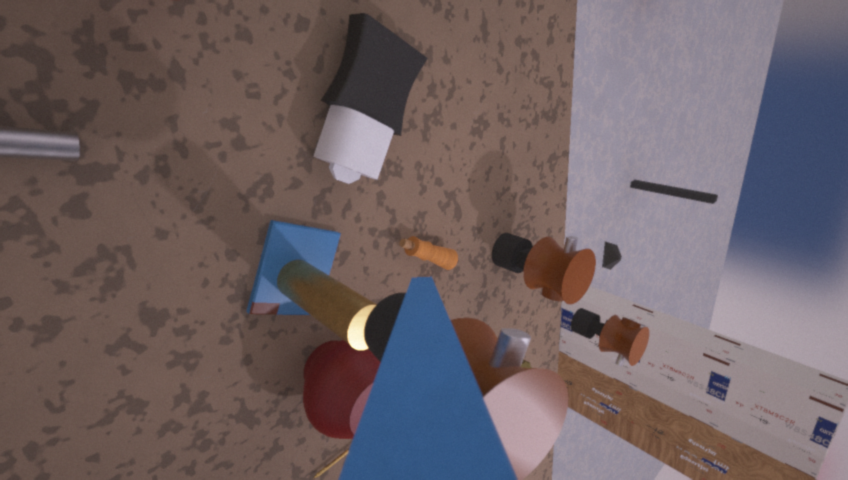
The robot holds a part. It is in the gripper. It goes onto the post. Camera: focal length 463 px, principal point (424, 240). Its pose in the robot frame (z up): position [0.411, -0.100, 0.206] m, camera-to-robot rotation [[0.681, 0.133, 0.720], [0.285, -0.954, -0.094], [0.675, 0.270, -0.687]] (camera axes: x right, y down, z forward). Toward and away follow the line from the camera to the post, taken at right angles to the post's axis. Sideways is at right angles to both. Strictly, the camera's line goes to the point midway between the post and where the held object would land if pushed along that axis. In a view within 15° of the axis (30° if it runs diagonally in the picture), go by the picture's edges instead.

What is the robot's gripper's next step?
Swing the part's back end 7 degrees up in the image and 7 degrees farther from the camera, pivoting on its leading end. Move the part 6.7 mm down in the image and 5.2 mm farther from the camera. Then slide it straight on.

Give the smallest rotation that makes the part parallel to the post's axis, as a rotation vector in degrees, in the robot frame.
[-4, 9, 0]

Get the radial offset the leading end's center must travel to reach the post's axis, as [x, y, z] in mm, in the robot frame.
[2.1, -8.3, 0.0]

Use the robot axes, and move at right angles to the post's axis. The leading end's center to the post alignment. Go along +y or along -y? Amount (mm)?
-y, 8.3 mm
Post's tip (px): (368, 327)
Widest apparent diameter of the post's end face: 49 px
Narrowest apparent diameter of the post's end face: 33 px
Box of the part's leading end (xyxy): [363, 291, 424, 355]
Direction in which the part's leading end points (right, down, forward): [-0.54, -0.31, 0.79]
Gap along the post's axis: 16.5 mm
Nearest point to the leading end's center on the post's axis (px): (393, 344)
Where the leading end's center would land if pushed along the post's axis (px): (369, 308)
